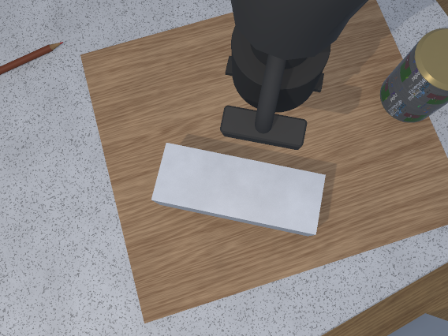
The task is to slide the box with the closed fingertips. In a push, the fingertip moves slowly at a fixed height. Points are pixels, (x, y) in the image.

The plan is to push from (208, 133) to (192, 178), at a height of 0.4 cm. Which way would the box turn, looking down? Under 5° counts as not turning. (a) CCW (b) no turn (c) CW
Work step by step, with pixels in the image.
In the image, it goes mostly down.
The center of mass is at (238, 190).
The push's line passes left of the center of mass.
Pushing down, left of the center of mass, turns it counterclockwise.
Answer: a
